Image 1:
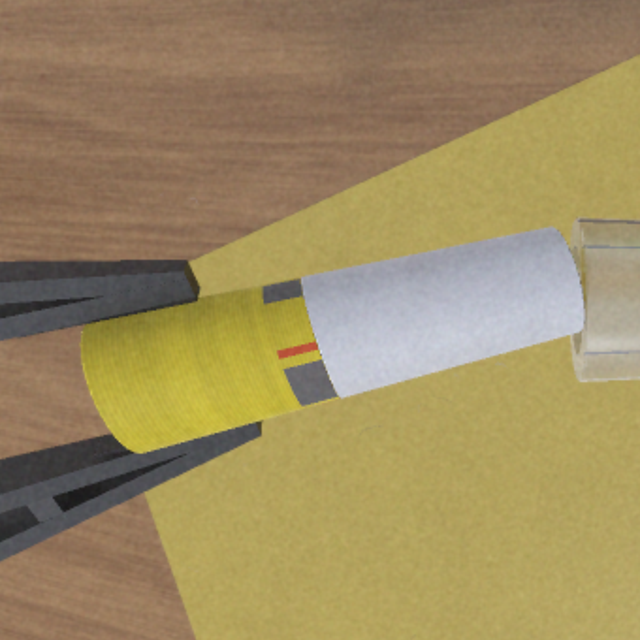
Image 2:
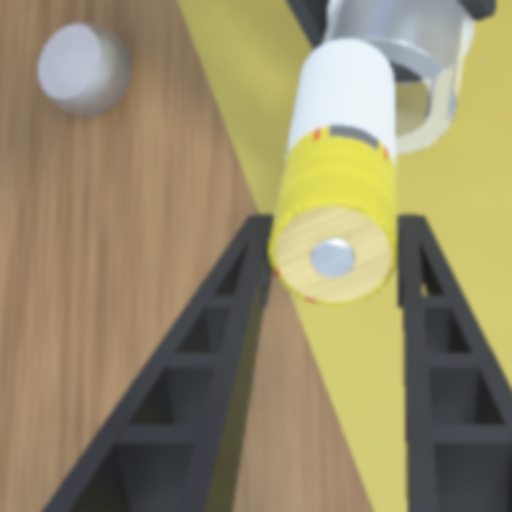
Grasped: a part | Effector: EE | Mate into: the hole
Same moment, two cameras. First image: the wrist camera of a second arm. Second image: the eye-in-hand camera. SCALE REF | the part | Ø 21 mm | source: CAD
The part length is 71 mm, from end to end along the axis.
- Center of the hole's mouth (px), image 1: (576,300)
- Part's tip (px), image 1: (565,279)
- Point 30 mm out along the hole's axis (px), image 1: (422,301)
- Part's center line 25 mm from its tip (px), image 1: (432,311)
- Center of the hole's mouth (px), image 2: (382,100)
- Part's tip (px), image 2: (347,82)
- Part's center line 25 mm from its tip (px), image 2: (343,132)
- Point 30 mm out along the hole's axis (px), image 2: (362,189)
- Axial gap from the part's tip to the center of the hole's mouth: 3 mm
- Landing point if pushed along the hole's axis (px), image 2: (349,75)
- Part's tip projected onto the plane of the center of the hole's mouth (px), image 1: (580,279)
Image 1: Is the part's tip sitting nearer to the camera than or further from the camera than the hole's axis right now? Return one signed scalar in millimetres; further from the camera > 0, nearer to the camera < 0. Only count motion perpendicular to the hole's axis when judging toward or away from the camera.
-9
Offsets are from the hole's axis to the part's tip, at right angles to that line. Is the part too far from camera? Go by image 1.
No
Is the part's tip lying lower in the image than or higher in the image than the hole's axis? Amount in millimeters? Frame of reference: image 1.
4 mm higher
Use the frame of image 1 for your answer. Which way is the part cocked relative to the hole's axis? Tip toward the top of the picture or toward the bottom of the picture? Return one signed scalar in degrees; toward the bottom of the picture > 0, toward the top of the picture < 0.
-13
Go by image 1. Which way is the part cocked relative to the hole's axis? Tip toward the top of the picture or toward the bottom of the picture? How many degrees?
13° up
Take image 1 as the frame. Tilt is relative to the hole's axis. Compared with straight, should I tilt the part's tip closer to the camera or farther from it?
Closer to the camera.
